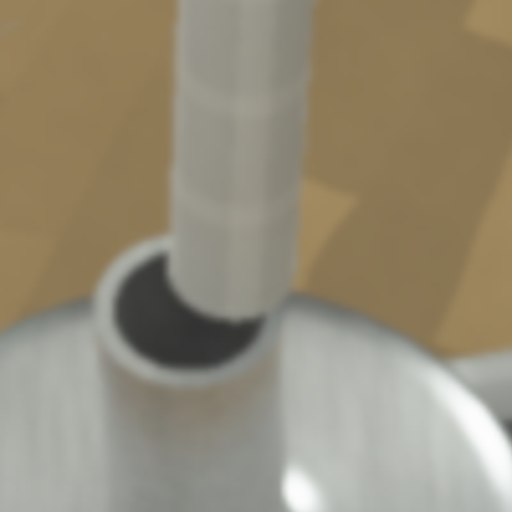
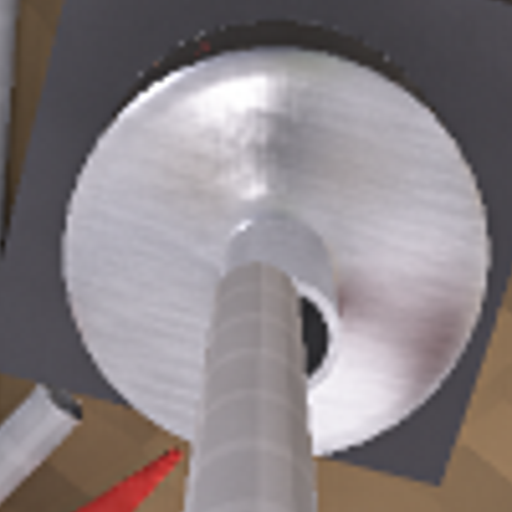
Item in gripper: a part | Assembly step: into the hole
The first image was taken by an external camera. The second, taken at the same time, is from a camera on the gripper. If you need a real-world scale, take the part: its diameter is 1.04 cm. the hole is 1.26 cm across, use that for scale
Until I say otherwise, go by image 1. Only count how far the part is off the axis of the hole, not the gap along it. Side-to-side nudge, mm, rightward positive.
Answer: -3.6 mm
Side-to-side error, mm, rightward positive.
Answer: 3.6 mm
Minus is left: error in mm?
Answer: 3.6 mm
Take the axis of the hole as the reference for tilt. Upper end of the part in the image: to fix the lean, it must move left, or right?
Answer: left
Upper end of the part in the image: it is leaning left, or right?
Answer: right
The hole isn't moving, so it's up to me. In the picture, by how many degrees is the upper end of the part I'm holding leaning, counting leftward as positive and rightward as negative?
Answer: -3°
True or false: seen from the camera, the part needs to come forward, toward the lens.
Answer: True
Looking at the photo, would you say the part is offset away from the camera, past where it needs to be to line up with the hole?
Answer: Yes
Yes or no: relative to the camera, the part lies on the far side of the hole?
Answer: Yes
